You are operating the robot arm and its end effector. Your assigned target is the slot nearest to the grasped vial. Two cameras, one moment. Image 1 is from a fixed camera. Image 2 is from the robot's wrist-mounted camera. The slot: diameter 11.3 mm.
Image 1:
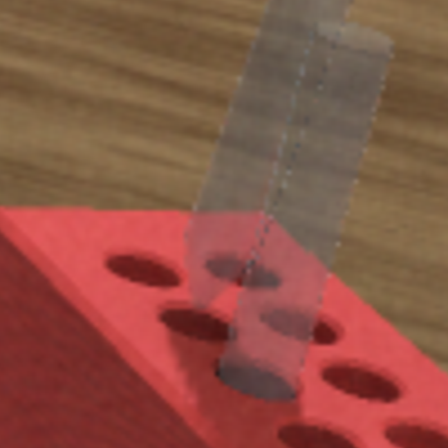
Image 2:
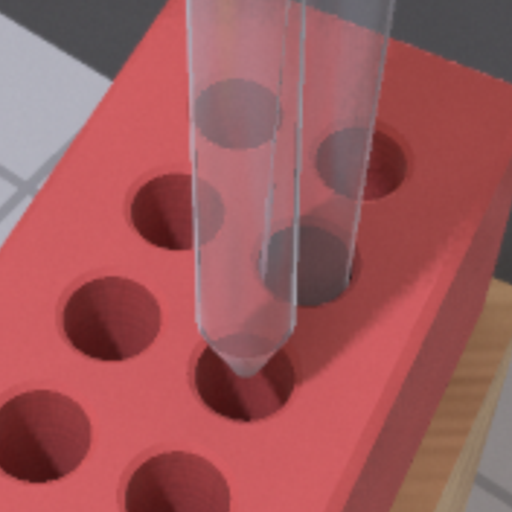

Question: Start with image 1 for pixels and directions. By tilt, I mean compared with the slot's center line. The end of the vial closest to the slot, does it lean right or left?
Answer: It leans left.
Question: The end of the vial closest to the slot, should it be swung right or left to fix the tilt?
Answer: It should be swung right.
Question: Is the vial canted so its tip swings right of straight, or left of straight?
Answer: Left
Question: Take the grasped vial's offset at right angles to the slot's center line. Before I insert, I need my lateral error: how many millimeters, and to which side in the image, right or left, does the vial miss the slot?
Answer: 0.6 mm, left
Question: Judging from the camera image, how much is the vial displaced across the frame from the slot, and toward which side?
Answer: 0.6 mm toward the left
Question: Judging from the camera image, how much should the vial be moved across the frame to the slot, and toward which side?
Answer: 0.6 mm toward the right
